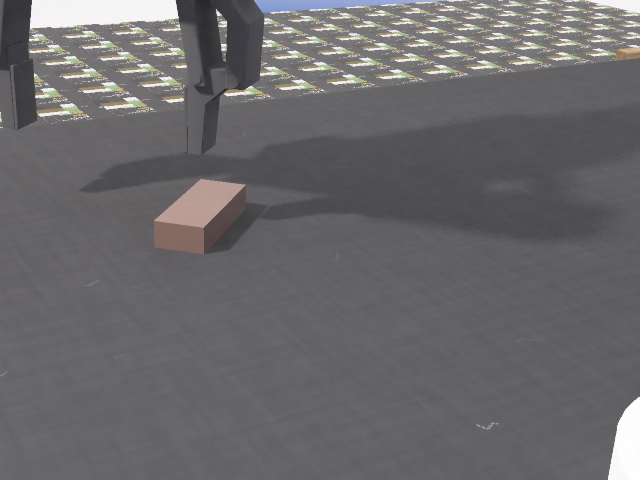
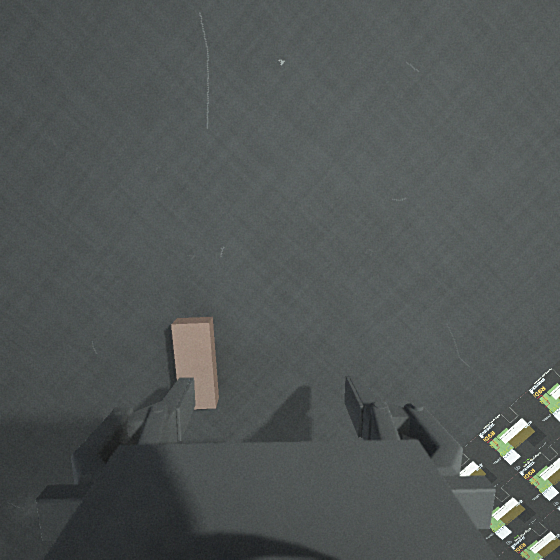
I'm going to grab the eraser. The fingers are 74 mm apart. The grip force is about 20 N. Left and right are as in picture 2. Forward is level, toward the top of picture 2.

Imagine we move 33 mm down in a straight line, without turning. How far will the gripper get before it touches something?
About 23 mm
